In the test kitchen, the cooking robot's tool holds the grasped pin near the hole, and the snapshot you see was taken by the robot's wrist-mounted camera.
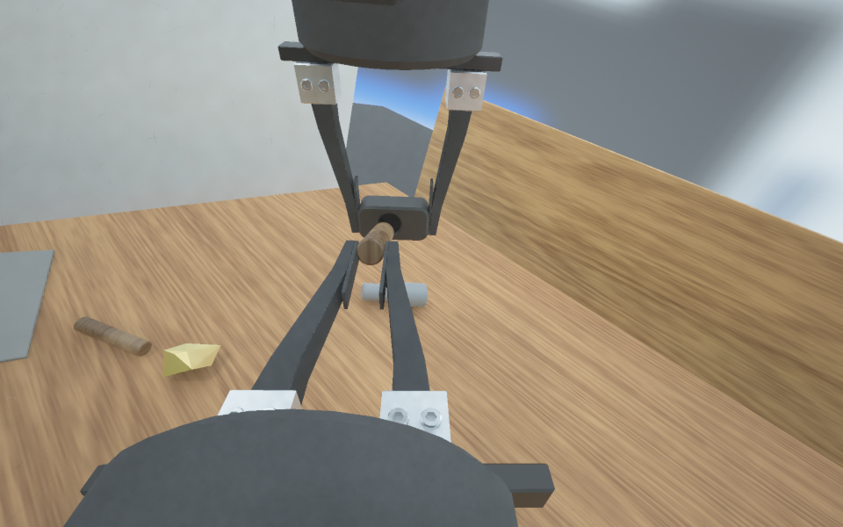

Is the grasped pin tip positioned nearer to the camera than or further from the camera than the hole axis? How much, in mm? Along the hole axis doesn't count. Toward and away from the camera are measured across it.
Further, 0.6 mm
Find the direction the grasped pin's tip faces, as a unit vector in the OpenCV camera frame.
[0.00, -0.27, 0.96]
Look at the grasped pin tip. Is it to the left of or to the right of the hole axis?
Left
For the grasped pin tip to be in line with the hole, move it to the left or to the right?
Right
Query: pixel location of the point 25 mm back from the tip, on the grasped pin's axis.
[378, 239]
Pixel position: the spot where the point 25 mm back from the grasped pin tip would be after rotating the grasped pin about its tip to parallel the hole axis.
[380, 255]
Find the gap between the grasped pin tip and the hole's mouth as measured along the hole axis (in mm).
9.7 mm
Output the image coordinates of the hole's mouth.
[389, 224]
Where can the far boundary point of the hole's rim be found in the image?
[388, 234]
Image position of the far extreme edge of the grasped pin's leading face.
[382, 240]
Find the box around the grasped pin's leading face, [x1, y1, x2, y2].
[375, 223, 392, 241]
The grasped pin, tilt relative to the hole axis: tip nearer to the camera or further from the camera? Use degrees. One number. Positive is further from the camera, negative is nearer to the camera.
21
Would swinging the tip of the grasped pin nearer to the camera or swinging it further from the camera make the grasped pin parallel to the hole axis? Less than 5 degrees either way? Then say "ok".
Nearer
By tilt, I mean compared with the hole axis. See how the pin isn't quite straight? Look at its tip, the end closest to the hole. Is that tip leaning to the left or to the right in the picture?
Right
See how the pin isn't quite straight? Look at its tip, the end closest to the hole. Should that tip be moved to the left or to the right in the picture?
Left
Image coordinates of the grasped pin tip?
[383, 232]
